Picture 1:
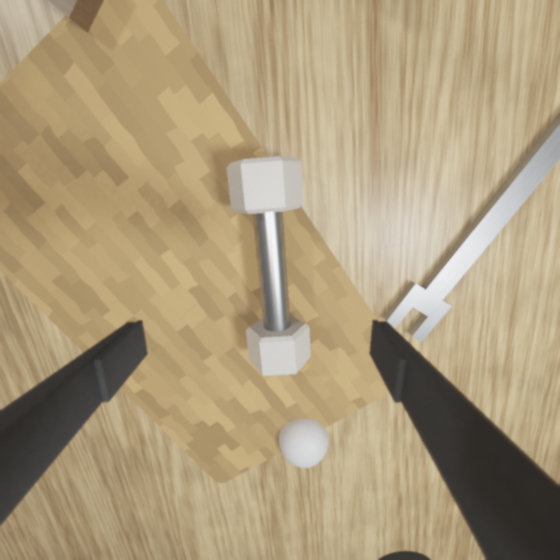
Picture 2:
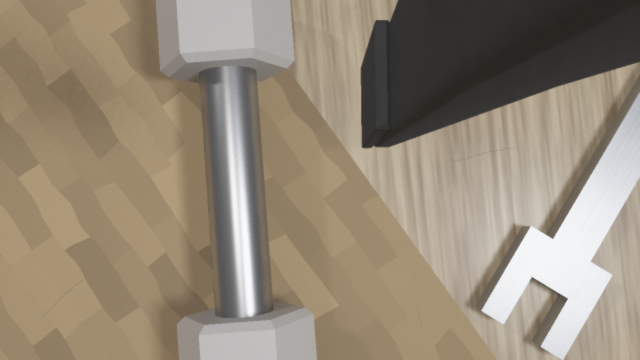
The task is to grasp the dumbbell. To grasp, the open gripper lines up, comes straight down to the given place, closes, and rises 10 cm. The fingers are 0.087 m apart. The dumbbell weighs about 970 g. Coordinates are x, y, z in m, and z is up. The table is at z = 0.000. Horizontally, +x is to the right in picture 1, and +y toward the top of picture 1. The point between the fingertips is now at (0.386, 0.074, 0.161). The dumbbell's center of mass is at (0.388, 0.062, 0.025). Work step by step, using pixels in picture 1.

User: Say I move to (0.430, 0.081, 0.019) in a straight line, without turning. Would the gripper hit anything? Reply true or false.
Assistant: Path of the gripper's tip: (257, 336) to (323, 247)
Height above the table: 0.161 m to 0.019 m
After 0.133 m, a finger hits the dumbbell at (264, 244).
Answer: true
